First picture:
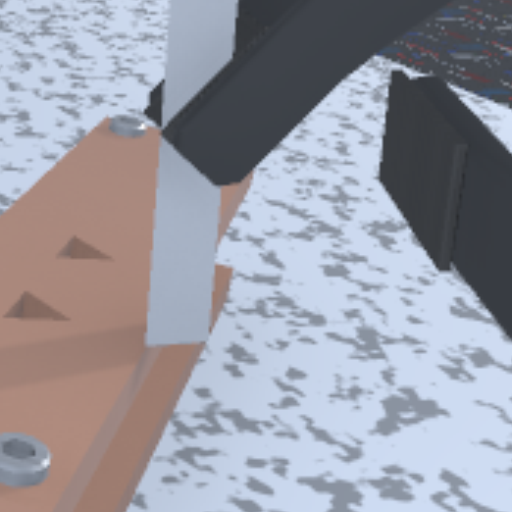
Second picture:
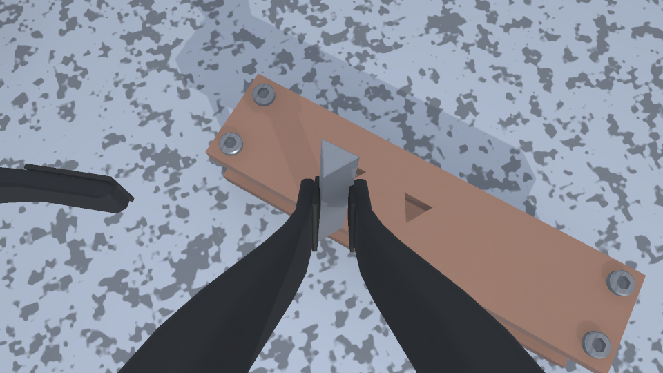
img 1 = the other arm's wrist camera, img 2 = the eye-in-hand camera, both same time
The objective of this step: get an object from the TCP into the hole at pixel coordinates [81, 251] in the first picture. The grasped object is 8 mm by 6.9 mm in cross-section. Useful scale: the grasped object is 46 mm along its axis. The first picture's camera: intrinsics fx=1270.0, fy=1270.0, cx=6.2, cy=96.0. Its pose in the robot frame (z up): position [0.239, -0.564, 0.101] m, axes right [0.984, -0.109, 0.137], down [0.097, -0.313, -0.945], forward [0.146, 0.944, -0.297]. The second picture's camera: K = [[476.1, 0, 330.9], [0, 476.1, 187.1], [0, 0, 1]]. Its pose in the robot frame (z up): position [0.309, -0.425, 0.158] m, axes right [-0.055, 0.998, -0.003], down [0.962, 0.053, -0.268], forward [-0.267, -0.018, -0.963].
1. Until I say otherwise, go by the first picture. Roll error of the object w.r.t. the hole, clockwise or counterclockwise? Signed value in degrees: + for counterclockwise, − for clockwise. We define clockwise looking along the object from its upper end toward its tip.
2
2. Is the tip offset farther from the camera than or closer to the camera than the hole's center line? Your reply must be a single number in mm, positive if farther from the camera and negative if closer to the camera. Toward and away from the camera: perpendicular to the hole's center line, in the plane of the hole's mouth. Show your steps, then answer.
The first picture: tip at (170, 336), hole at (81, 251)
The second picture: tip at (326, 227), hole at (414, 207)
Let g be the gap along the axis, d the offset away from the first picture's camera, and s the offset to the right in the first picture
s ≈ 13.4 mm
In the first picture it looks -8.4 mm out along the axis: 0.92 g + 0.4 d - 0.02 s = -8.4
In the second picture it looks -16.1 mm across the axis (right is positive): 0.95 d + 0.31 s = -16.1
Solving: g = 0.4 mm, d = -21.3 mm
Final answer: -21.3
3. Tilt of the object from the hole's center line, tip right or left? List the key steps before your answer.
Tip at (170, 336)
30 mm back along its center line: (188, 101)
If it were straight, that would be at (216, 106)
The difference has a component of 27.7 px left
At about 8.72 px/mm, that's 27.7 / 8.72 = 3.2 mm
Its upper end leans asin(3.2 / 30) = 6° that way, so its tip points right
Final answer: Right
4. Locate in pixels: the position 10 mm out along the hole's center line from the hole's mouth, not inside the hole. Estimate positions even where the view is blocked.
(92, 184)
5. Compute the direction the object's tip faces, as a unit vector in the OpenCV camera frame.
[-0.04, 0.96, 0.27]
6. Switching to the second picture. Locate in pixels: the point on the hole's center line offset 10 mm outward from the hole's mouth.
(420, 198)
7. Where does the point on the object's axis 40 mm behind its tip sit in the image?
(333, 170)
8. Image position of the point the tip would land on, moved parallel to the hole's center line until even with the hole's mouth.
(326, 227)
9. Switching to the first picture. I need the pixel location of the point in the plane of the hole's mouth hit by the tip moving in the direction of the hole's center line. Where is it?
(170, 339)
